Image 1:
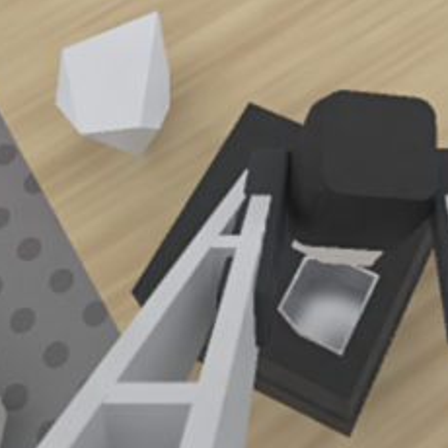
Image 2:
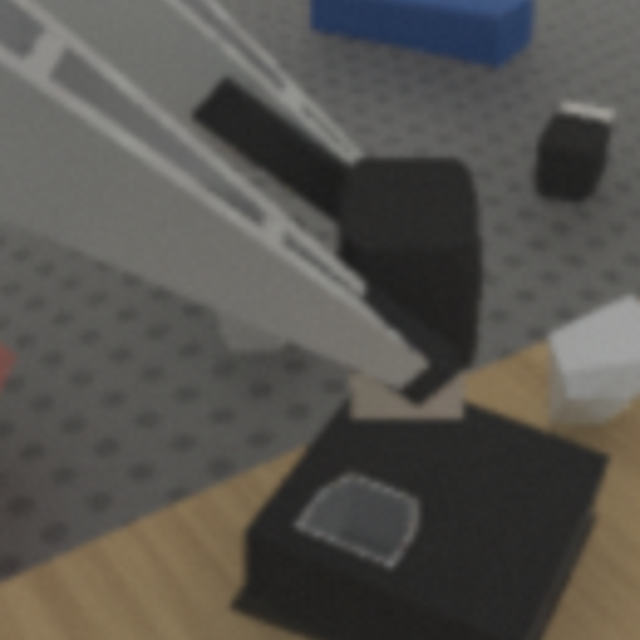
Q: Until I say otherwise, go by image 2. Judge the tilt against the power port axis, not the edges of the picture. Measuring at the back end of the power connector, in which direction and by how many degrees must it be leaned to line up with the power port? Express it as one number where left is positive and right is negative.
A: -4°

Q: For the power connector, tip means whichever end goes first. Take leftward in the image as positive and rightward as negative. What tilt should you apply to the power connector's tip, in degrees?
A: 4°

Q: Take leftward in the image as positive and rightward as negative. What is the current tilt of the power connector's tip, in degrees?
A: -4°

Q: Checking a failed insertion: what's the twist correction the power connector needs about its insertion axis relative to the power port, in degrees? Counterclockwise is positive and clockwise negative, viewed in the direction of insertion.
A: -25°

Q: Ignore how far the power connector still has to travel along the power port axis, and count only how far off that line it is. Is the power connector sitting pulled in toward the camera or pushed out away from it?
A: Pulled in toward the camera, 1.6 mm.

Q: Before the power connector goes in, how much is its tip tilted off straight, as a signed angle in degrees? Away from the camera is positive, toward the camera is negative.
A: +13°

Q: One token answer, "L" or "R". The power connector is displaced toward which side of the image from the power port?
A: R

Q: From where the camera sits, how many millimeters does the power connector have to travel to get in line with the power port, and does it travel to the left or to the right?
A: 4.0 mm, to the left

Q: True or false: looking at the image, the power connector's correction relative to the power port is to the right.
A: False
